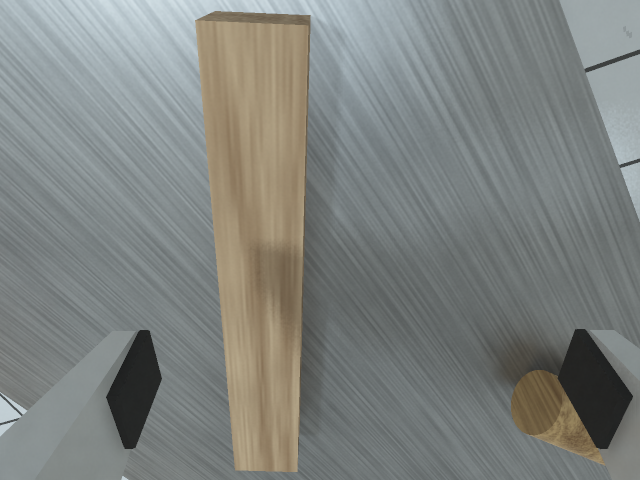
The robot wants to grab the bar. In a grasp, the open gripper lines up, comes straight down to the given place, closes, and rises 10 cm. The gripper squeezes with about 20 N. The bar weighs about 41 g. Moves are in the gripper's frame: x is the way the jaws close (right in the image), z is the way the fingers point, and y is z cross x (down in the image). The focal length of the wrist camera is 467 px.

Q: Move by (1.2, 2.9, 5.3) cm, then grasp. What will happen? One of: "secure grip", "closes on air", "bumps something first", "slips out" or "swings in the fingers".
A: bumps something first

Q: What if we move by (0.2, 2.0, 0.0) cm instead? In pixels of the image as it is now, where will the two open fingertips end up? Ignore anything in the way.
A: (185, 430) and (546, 430)

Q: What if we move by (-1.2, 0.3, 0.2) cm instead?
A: (95, 360) and (486, 360)

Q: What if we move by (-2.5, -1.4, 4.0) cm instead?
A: (93, 187) and (397, 185)
